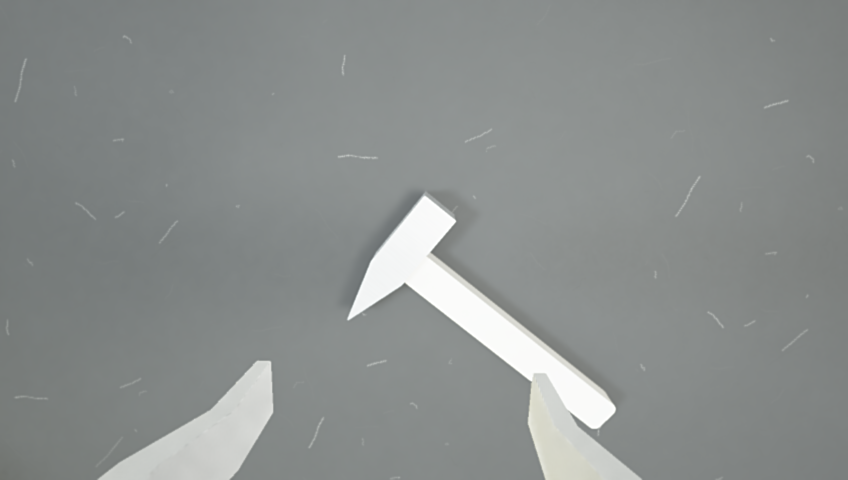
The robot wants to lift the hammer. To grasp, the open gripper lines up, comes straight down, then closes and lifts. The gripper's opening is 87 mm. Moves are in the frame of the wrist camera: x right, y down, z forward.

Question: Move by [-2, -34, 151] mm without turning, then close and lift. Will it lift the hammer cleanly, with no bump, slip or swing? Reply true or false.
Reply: true
